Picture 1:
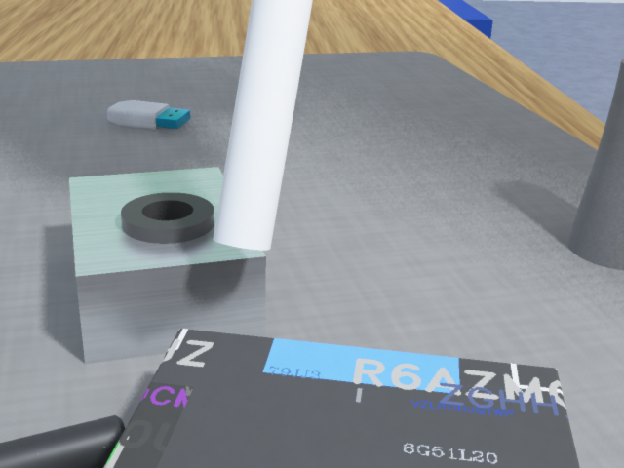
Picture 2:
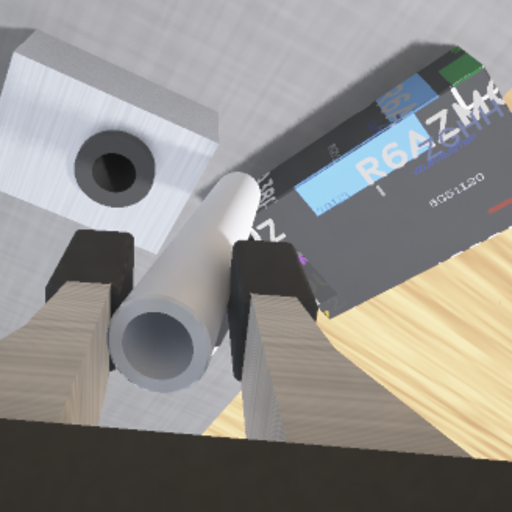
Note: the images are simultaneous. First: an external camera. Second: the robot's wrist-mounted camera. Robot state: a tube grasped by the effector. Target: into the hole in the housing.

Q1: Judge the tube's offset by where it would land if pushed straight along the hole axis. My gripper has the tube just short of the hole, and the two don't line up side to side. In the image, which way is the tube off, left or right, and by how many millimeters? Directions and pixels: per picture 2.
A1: Right, 37.3 mm

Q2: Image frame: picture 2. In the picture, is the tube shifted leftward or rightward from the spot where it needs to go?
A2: It's shifted rightward.

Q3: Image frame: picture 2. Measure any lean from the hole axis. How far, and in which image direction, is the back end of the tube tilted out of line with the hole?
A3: 11° to the left

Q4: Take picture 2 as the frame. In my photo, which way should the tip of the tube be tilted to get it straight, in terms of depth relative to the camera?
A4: Toward the camera
